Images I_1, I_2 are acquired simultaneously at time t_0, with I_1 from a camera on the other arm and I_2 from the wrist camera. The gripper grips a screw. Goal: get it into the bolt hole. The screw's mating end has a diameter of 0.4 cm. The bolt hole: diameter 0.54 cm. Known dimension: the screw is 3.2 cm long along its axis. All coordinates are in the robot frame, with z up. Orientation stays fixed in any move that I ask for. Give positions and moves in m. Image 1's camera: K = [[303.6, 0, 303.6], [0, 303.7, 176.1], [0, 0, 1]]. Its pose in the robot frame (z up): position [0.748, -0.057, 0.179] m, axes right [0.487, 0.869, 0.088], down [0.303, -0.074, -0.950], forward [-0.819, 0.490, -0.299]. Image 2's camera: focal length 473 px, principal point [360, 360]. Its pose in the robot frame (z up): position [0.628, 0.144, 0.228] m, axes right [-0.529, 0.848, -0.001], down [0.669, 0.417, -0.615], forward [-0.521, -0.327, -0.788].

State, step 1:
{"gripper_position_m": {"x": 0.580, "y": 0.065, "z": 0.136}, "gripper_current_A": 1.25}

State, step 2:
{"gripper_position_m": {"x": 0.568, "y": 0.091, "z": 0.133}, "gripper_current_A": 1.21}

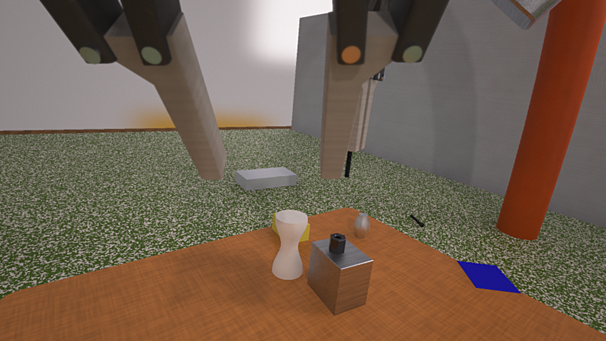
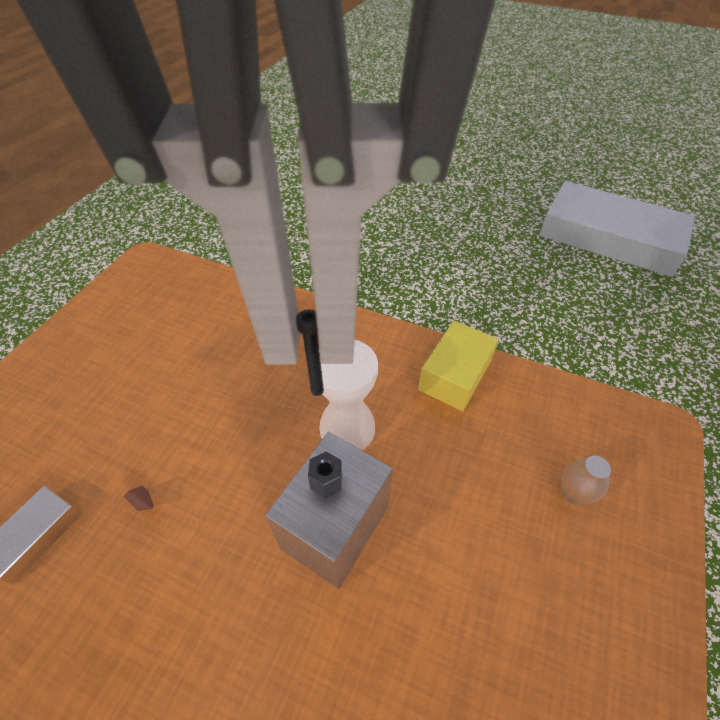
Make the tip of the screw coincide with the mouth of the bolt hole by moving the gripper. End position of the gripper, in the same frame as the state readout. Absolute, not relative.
{"x": 0.568, "y": 0.090, "z": 0.080}
